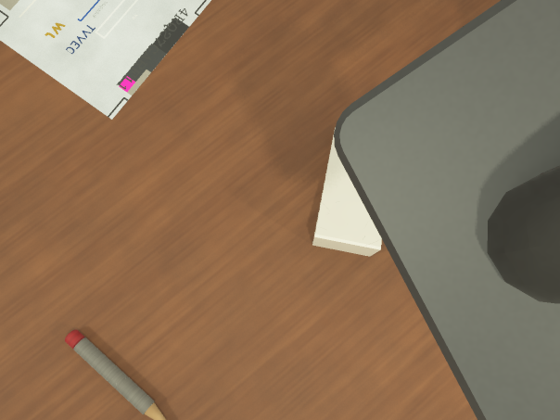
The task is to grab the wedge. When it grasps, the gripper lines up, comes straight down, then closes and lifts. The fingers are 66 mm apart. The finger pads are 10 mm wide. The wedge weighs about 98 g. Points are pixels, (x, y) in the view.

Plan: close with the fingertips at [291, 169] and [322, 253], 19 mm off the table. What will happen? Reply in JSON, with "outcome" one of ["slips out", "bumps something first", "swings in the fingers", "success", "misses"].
{"outcome": "slips out"}
